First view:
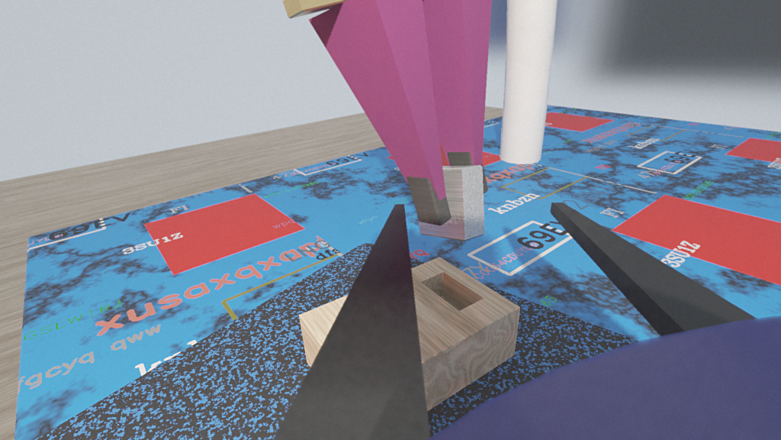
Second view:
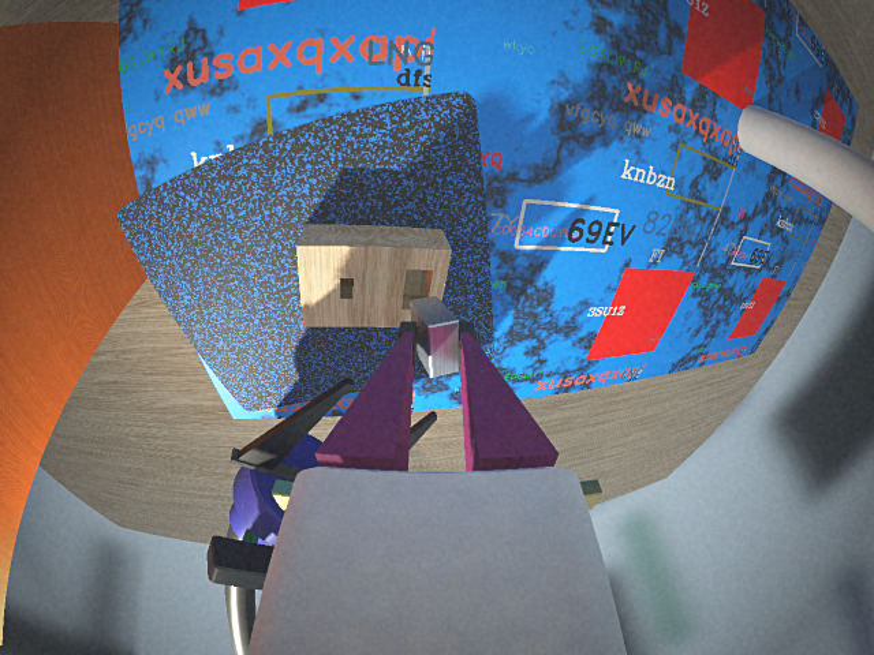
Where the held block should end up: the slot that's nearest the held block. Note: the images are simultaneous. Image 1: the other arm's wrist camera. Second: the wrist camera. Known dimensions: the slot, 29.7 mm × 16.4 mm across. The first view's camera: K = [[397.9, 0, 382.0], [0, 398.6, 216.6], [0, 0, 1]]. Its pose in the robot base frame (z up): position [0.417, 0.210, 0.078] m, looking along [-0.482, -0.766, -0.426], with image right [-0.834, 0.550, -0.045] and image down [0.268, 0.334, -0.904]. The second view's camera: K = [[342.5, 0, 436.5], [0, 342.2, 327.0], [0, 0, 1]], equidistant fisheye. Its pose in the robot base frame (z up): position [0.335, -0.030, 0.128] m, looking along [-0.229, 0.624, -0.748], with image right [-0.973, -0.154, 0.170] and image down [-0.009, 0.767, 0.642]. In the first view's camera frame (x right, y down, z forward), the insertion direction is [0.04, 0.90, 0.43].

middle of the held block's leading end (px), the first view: [451, 235]
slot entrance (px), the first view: [451, 289]
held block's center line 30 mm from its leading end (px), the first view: [448, 172]
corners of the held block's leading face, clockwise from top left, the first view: [421, 234], [439, 229], [482, 235], [464, 241]
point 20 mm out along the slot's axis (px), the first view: [452, 256]
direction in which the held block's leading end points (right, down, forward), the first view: [0.08, 0.98, 0.16]
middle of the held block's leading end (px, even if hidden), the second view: [424, 321]
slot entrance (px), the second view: [416, 290]
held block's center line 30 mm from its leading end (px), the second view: [442, 348]
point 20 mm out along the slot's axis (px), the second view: [421, 310]
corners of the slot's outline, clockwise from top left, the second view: [406, 269], [433, 270], [426, 310], [401, 309]
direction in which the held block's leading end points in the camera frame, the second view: [-0.32, -0.43, 0.85]
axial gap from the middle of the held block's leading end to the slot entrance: 31 mm
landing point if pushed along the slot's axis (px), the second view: [417, 289]
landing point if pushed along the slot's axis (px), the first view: [449, 289]
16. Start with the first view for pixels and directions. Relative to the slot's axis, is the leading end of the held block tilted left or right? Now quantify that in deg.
right, 5°
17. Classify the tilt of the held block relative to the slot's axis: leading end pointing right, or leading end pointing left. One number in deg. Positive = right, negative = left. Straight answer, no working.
5
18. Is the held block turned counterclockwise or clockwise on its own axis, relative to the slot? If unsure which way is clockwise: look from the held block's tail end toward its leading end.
counterclockwise
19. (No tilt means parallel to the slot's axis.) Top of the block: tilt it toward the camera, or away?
Toward
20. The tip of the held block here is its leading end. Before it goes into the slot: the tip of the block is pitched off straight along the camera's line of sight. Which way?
Toward the lens
